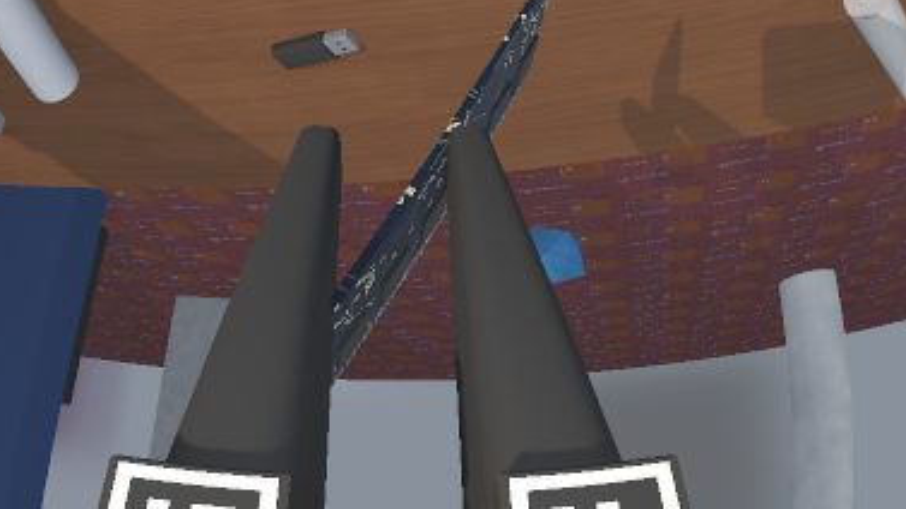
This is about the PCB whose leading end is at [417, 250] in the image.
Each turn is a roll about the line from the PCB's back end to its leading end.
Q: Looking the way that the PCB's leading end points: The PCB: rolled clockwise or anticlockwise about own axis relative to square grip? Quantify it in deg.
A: Clockwise, 30 degrees
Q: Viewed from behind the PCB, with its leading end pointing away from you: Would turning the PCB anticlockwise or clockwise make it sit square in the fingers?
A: Anticlockwise
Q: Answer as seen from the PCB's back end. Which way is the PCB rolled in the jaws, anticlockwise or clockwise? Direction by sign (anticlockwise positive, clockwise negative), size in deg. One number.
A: -30
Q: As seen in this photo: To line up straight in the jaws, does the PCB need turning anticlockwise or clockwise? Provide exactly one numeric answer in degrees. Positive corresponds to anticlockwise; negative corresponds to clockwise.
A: 30
